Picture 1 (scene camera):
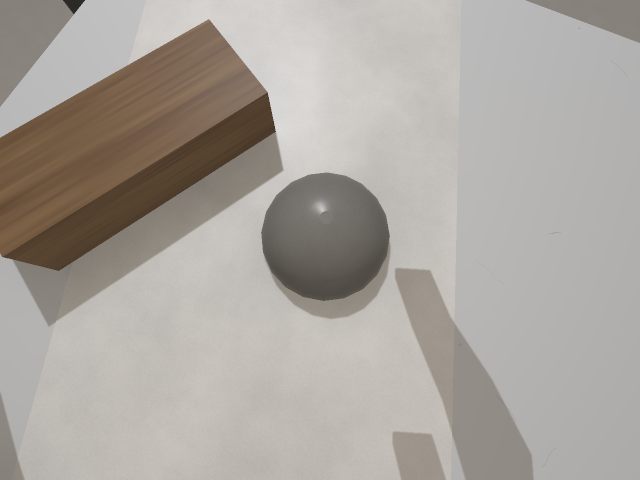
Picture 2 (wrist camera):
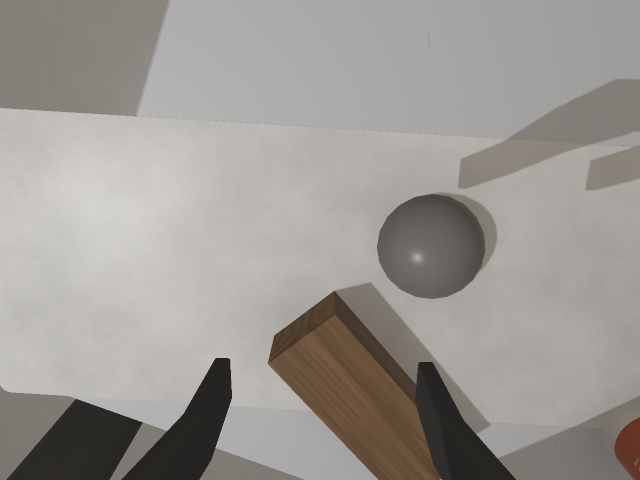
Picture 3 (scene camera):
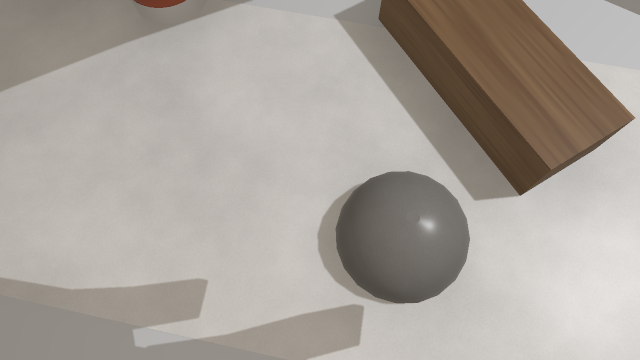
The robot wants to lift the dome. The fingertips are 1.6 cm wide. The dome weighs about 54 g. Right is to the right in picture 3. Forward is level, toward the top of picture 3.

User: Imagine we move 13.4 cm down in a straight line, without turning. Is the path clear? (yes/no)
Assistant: yes
